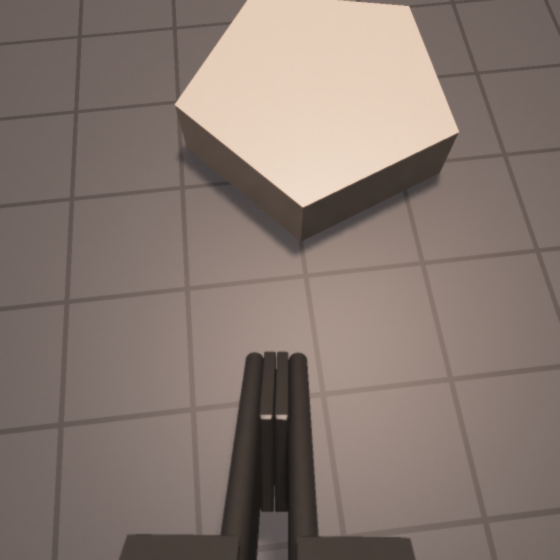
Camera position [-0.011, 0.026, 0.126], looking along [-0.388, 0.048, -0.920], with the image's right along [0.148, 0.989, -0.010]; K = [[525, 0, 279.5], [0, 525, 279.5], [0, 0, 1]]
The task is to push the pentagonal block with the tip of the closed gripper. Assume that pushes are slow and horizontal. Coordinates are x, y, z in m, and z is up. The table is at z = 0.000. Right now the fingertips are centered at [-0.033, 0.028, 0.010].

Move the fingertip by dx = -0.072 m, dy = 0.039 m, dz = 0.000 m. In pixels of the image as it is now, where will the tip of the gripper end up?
[377, 113]

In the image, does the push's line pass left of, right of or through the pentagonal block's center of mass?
Right of it

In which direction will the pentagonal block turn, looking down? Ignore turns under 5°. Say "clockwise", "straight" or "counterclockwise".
counterclockwise
